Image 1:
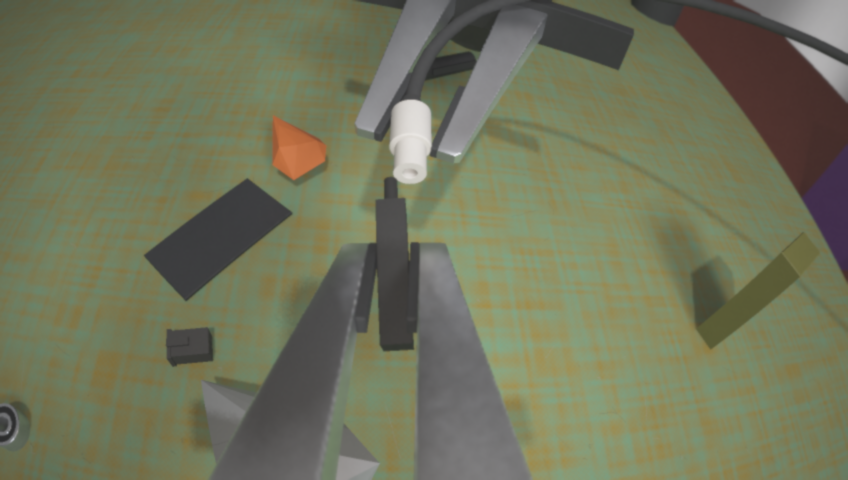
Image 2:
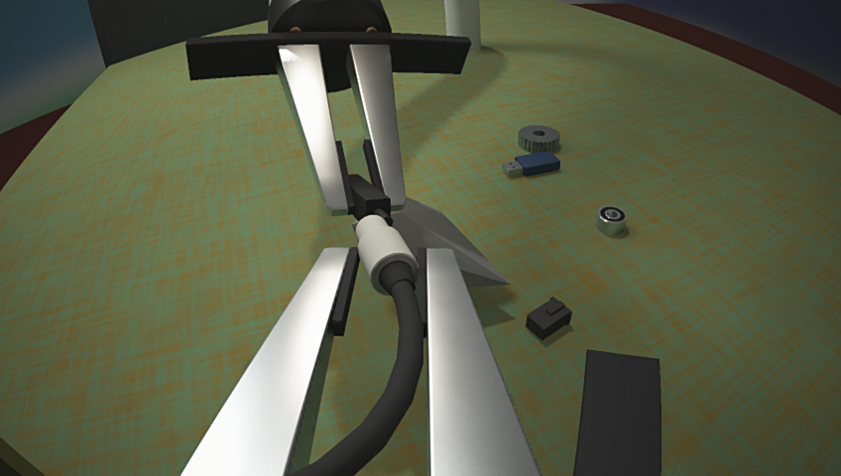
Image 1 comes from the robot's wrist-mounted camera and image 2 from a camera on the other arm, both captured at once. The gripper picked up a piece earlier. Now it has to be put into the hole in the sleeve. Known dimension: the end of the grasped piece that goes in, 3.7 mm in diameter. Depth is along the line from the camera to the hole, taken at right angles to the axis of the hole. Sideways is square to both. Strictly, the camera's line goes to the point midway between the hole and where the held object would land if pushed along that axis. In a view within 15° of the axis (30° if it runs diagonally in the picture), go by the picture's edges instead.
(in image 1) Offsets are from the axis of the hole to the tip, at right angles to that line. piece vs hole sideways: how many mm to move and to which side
5.3 mm, right

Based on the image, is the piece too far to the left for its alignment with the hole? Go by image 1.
Yes

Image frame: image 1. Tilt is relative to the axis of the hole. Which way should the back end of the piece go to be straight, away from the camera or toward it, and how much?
Toward the camera, 8 degrees.

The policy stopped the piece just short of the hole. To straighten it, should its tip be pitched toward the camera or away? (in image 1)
Its tip should be pitched away from the camera.

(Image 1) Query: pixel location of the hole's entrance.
[409, 173]

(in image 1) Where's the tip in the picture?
[390, 179]

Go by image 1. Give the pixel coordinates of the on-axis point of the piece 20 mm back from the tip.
[393, 248]

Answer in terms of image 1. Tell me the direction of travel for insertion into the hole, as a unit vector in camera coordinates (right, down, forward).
[-0.01, -0.85, 0.52]

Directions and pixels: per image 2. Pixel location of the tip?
[387, 222]

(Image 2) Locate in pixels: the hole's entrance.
[371, 229]

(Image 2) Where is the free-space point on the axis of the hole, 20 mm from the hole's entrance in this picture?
[356, 201]

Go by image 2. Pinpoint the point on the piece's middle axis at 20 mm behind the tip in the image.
[367, 204]

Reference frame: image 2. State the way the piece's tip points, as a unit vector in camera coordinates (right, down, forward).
[0.39, 0.32, -0.87]

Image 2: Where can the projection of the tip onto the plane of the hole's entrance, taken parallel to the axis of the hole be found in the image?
[389, 226]

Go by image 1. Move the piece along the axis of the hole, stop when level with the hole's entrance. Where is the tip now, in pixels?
[390, 172]
